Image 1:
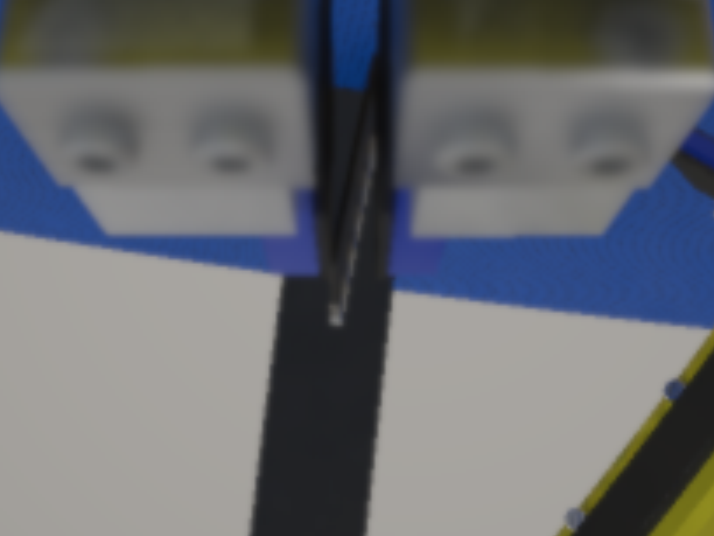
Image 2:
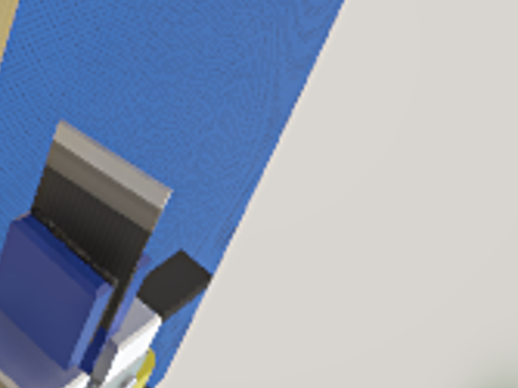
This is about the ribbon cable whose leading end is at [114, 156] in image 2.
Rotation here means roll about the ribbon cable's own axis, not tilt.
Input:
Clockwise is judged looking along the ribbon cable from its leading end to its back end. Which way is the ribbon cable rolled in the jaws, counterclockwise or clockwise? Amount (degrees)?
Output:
10.6° counterclockwise

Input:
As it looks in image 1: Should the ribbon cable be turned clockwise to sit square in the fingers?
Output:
No

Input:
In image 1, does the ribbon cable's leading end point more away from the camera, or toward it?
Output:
Away

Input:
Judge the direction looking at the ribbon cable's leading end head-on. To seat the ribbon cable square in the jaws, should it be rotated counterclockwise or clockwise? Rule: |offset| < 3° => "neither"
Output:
Clockwise

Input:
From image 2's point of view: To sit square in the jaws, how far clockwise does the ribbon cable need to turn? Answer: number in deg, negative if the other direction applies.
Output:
10.6
